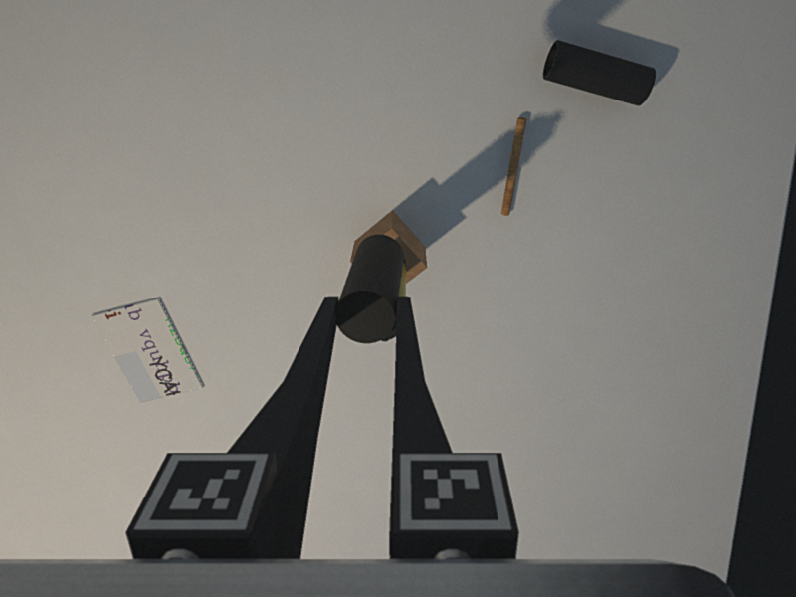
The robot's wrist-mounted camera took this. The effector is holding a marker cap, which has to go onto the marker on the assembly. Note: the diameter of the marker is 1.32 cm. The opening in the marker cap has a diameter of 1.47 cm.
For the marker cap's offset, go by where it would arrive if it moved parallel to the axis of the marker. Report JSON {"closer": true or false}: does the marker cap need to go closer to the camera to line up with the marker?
{"closer": false}

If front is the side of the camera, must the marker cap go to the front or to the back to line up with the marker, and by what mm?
To the back, 34 mm.

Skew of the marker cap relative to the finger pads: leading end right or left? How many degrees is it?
Right, 3 deg

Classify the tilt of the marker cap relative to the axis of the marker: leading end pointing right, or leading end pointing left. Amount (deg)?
Right, 3 deg

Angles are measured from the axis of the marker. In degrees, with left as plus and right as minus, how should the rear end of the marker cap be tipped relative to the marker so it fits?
-3°

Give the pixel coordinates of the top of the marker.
(384, 337)

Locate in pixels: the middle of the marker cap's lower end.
(380, 256)

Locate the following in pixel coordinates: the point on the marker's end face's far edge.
(384, 341)

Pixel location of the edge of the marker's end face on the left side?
(379, 337)

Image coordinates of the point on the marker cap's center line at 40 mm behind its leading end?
(367, 306)

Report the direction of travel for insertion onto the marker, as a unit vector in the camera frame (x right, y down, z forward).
[0.00, -0.44, 0.90]

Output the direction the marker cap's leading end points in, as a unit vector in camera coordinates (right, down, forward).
[0.06, -0.44, 0.90]

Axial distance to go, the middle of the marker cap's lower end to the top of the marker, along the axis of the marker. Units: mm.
1 mm

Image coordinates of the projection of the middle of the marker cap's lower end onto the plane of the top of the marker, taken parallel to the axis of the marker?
(380, 255)
